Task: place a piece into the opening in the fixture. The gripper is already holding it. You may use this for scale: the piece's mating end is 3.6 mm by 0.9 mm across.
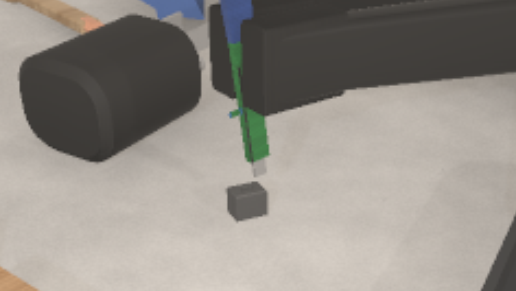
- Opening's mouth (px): (247, 188)
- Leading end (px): (260, 174)
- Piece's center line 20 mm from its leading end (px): (249, 95)
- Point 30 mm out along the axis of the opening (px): (244, 68)
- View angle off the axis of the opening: 62°
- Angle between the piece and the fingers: 96°
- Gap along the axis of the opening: 3.3 mm
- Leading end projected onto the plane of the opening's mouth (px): (260, 187)
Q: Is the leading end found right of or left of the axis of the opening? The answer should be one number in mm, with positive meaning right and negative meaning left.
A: 3.3
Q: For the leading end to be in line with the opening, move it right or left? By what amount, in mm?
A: 3.3 mm left
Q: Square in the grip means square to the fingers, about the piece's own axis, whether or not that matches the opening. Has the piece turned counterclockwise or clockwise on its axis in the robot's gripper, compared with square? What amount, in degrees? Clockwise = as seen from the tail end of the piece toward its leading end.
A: Can't tell exactly from this view: somewhere between 24° clockwise and 47° counterclockwise. I'd look again from closer, or from another side.
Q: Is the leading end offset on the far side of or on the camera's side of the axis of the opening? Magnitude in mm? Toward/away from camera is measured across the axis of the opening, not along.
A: 0.8 mm to the far side
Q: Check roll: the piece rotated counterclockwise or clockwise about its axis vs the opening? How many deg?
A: Unclear from this view: probably between 0° and 71° counterclockwise. A closer look or another angle would help.
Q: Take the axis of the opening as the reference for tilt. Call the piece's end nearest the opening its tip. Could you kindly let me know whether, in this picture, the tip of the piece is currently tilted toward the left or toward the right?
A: The tip is tilted toward the right.
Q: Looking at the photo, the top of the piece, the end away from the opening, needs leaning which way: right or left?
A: right
